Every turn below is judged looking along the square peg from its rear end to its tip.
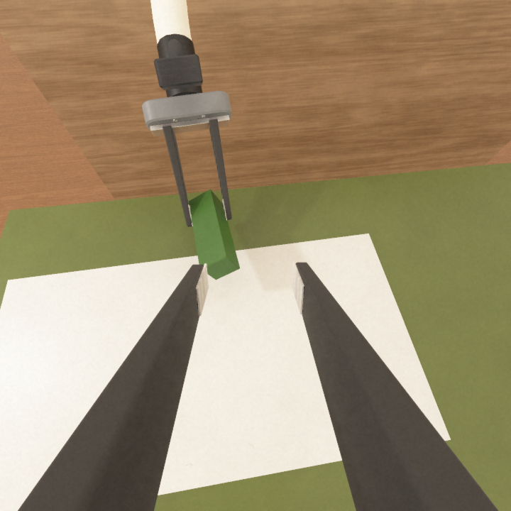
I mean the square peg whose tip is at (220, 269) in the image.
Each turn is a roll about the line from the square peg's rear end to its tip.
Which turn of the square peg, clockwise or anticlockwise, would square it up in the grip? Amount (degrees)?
anticlockwise, 24°
